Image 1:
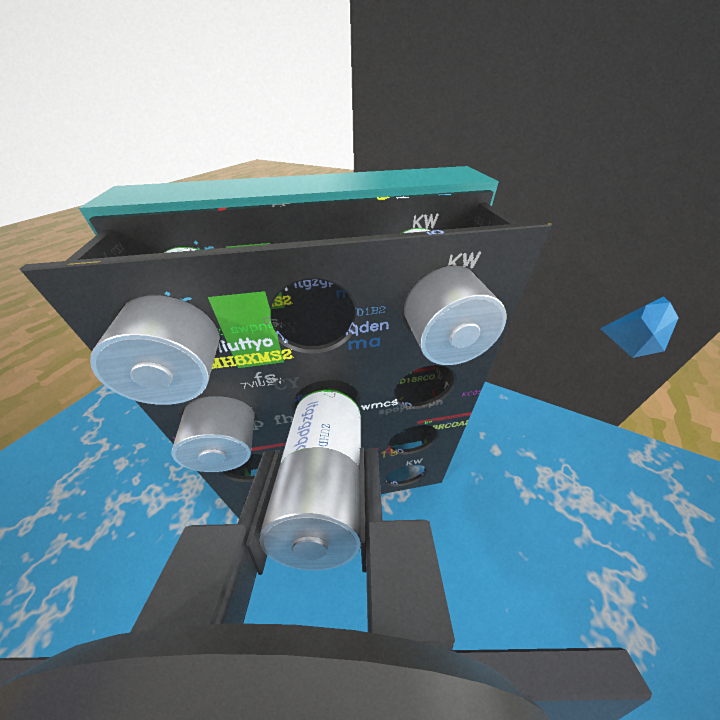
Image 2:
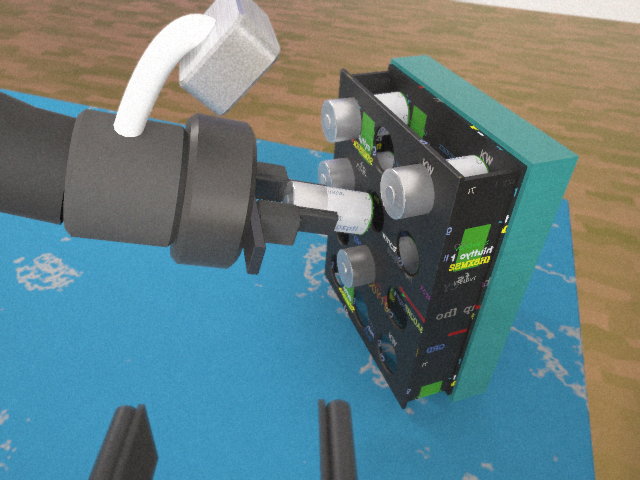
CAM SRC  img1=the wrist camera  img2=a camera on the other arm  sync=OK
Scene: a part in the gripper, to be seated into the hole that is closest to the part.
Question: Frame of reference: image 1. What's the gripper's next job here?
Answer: Swing the part's tail end 10° right and 14° farther from the camera, pivoting on its tip. Then slide it straight in.
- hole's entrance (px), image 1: (326, 403)
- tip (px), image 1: (328, 415)
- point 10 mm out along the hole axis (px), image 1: (329, 423)
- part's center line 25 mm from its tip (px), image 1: (321, 466)
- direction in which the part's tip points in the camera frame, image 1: [0.00, -0.50, 0.87]
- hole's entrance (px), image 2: (373, 211)
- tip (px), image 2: (364, 213)
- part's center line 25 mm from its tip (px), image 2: (326, 208)
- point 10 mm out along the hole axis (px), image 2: (358, 214)
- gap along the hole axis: 6 mm
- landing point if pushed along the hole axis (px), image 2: (373, 212)
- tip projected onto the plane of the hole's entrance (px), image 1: (326, 403)
